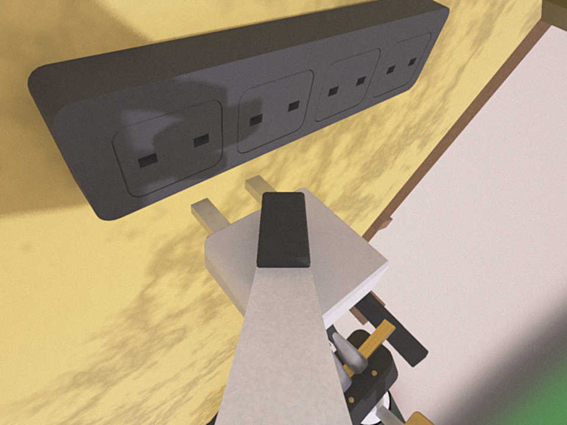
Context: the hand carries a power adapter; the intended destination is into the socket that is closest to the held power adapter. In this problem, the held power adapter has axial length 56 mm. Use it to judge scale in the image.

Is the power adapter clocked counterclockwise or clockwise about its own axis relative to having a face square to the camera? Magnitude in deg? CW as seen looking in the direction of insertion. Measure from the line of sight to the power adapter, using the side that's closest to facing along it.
Clockwise, 30°

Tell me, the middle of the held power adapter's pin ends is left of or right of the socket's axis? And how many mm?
Right, 3.5 mm

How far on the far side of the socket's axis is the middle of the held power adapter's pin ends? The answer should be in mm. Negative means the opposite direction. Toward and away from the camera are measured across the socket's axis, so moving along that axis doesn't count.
2.6

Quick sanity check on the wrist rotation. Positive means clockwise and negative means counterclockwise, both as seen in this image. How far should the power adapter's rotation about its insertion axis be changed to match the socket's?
-3°

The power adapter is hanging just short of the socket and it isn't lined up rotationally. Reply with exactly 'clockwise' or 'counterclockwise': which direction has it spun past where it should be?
clockwise

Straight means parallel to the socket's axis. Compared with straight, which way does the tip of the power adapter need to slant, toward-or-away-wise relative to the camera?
Toward the camera

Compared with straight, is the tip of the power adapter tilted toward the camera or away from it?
The tip is tilted 2° away from the camera.

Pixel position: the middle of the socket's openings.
(175, 150)

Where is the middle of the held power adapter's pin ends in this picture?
(226, 192)

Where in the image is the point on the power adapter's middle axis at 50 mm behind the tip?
(325, 296)

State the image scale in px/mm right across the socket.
2.7

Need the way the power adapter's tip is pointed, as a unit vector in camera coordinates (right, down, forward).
[-0.65, -0.63, 0.43]

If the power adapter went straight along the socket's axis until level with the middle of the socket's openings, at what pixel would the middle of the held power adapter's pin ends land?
(186, 147)

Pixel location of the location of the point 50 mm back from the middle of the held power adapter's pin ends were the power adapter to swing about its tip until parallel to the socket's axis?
(323, 300)
